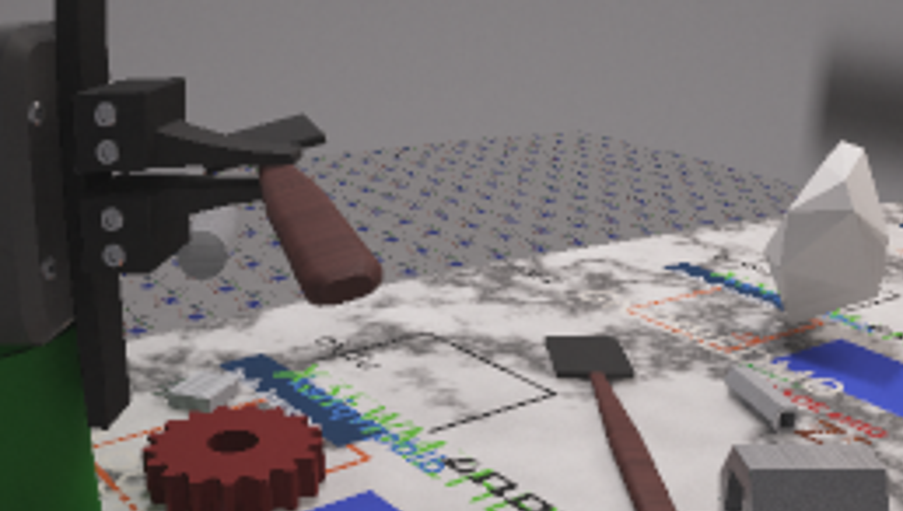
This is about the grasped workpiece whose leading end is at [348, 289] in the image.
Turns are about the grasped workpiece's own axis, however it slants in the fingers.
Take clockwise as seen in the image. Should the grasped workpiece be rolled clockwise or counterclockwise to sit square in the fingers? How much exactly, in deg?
12 degrees clockwise
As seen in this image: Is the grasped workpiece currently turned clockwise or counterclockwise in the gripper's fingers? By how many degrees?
12 degrees counterclockwise
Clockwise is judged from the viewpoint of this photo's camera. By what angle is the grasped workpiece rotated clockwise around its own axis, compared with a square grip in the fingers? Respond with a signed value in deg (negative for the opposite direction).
-12
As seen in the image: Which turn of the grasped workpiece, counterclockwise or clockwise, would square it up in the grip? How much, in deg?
12 degrees clockwise
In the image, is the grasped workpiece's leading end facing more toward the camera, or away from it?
toward
